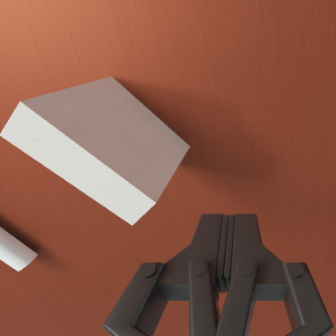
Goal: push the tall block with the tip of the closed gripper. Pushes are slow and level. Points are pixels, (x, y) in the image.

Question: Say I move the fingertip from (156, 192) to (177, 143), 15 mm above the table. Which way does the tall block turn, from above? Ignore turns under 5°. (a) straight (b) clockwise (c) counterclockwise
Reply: c
